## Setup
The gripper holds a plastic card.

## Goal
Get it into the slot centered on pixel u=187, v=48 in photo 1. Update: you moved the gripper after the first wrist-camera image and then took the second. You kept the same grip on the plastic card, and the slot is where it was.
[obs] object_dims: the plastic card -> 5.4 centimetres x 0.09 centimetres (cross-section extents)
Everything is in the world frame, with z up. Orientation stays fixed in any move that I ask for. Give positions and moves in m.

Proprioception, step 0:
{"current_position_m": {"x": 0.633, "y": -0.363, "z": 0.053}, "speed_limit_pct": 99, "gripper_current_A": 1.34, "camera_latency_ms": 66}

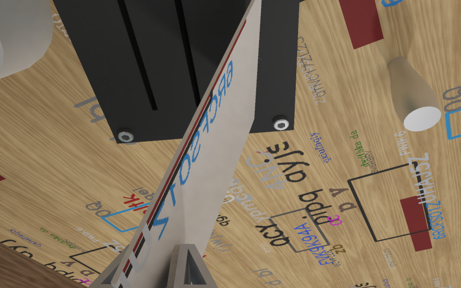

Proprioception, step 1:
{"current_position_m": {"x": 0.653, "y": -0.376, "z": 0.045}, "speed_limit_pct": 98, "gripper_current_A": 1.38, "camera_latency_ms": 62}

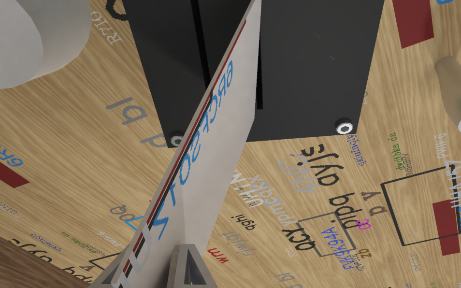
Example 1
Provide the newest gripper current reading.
1.38 A

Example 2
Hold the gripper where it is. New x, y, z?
{"x": 0.653, "y": -0.376, "z": 0.045}

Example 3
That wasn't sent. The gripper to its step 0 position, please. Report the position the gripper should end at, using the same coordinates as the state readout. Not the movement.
{"x": 0.633, "y": -0.363, "z": 0.053}
